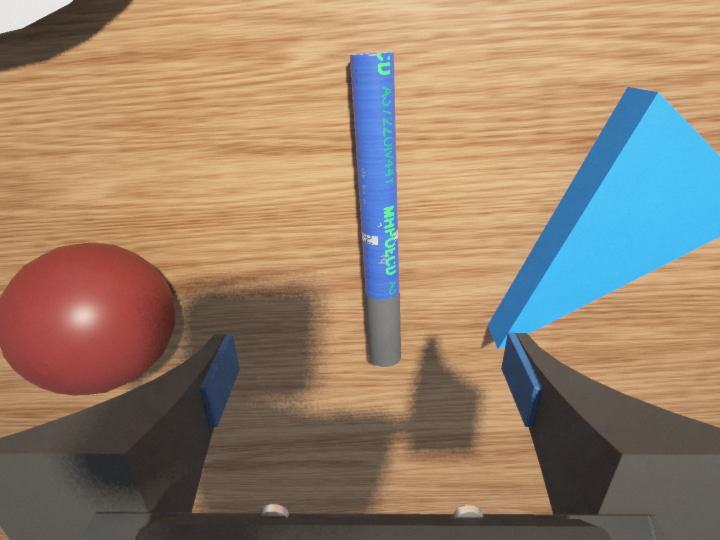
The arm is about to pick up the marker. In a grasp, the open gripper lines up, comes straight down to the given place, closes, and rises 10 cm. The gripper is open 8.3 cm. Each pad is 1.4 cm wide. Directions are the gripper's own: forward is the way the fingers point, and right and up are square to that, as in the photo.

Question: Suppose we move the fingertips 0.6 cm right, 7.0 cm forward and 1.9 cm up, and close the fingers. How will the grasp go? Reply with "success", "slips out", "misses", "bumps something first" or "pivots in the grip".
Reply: success
